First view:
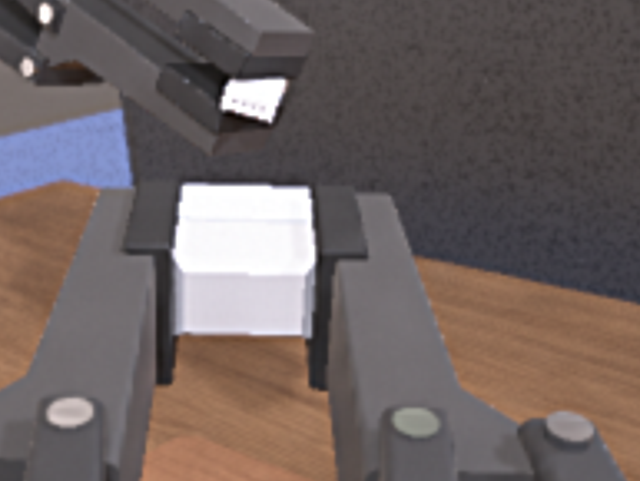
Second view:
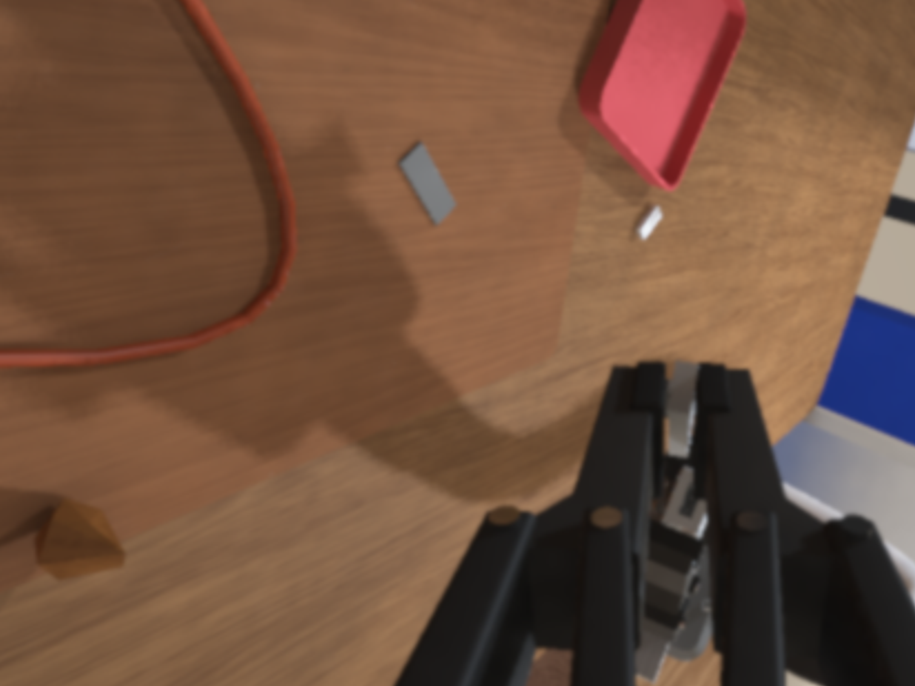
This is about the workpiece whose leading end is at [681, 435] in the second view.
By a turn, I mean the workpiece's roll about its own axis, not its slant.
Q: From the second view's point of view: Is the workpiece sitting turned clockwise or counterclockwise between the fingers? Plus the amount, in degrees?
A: 7 deg clockwise
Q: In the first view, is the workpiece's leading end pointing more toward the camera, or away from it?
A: Toward
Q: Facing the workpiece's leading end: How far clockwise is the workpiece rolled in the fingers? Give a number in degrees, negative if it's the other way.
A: -7
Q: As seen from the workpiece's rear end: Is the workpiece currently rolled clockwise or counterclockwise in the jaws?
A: Clockwise
